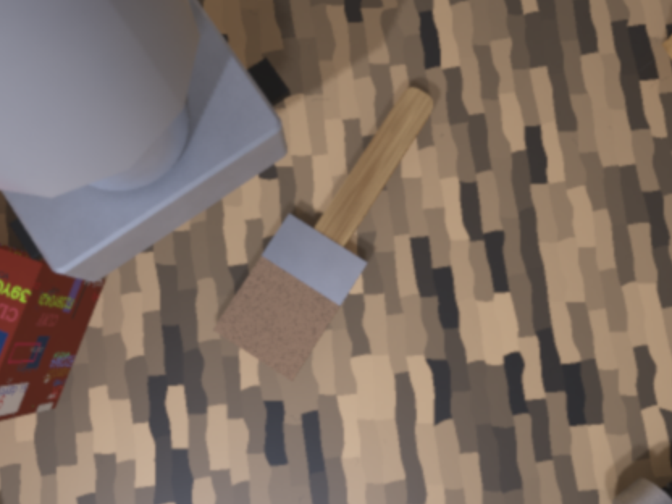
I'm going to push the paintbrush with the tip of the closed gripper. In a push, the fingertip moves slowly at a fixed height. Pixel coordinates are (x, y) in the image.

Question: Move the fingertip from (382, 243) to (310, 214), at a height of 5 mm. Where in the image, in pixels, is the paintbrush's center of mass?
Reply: (323, 247)

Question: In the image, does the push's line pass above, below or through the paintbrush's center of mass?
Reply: Above it

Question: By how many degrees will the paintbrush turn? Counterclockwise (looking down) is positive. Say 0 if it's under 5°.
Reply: 22
